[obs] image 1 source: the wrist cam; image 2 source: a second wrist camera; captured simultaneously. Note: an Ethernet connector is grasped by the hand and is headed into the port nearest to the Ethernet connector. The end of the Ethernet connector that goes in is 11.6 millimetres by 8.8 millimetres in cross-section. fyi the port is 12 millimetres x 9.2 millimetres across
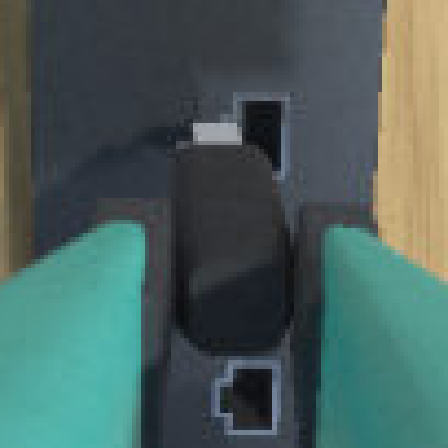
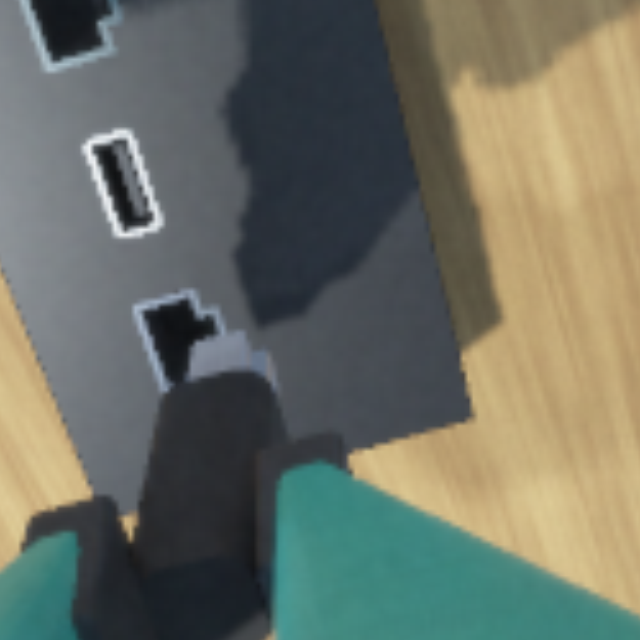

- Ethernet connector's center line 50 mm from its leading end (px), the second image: (208, 591)
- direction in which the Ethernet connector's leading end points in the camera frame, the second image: [0.01, -0.48, 0.88]
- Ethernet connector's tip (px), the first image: (214, 159)
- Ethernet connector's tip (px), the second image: (231, 375)
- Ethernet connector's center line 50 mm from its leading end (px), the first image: (235, 295)
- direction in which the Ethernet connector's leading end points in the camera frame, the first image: [-0.12, -0.34, 0.93]
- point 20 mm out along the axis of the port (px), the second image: (179, 412)
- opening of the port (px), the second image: (178, 342)
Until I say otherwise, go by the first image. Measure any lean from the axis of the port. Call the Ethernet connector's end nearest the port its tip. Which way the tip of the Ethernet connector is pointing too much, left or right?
It points too much to the left.
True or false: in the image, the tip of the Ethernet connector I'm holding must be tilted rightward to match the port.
True
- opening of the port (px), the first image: (260, 136)
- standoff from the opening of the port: 14.5 mm
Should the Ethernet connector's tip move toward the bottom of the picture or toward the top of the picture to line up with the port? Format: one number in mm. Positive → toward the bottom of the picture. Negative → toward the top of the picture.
0.1
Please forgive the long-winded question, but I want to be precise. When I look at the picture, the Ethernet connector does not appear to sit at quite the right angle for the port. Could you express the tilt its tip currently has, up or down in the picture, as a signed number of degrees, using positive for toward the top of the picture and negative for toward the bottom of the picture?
+4°
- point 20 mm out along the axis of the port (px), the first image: (261, 168)
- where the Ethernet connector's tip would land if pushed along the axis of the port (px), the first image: (216, 136)
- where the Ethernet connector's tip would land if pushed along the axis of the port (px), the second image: (227, 326)
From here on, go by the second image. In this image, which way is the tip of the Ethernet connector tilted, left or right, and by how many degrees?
Right, 5 degrees
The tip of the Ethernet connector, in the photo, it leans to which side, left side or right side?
right
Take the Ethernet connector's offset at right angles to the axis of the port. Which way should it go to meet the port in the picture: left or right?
Left
